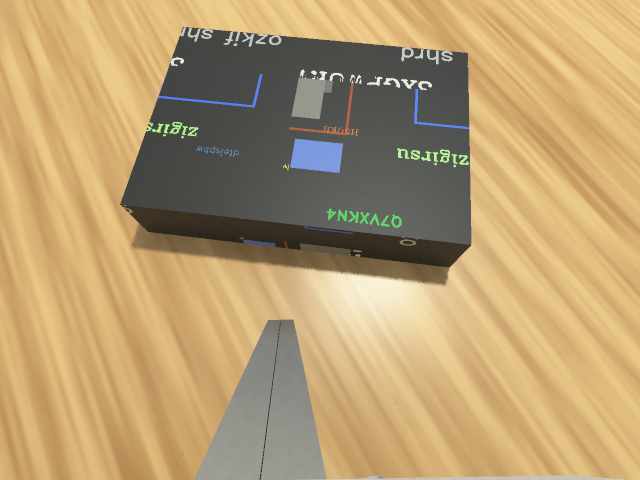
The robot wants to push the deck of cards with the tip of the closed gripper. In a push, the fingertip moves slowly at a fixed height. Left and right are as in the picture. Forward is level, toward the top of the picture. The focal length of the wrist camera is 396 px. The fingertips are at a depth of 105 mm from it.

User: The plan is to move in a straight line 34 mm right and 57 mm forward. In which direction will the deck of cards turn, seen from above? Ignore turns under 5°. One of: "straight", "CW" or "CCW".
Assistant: CCW

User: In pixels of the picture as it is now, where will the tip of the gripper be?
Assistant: (395, 152)

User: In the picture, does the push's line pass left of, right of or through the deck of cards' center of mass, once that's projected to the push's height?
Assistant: Right of it

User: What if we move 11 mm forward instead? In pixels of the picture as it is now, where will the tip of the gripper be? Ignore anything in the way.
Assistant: (283, 290)
